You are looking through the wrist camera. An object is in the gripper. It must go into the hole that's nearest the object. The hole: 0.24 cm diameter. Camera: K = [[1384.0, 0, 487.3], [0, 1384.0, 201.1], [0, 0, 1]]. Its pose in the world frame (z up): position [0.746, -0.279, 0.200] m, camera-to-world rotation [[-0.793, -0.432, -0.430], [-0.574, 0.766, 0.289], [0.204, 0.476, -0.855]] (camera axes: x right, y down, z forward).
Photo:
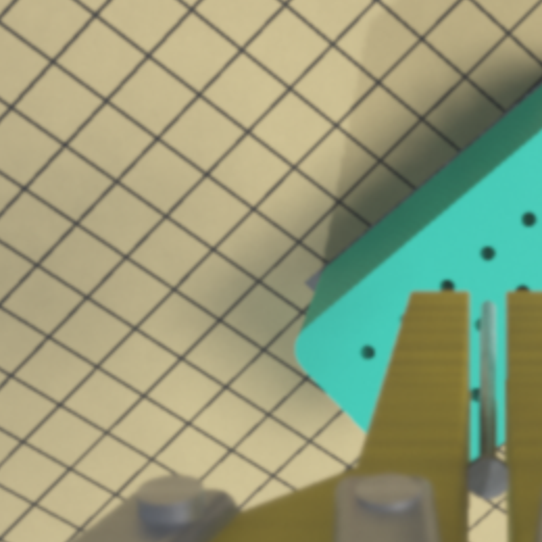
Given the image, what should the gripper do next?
It's lined up and straight, so guide it straight in.

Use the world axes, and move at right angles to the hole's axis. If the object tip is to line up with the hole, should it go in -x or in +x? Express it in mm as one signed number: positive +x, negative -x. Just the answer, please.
0

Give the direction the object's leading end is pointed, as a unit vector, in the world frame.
[-0.30, 0.08, -0.95]

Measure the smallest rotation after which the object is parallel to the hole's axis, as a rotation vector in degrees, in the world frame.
[0, 0, 0]

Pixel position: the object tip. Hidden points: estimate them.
(487, 300)

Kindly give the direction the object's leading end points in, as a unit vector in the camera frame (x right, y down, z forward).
[0.00, -0.26, 0.97]

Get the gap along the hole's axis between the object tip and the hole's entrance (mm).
21

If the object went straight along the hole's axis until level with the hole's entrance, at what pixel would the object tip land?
(487, 252)
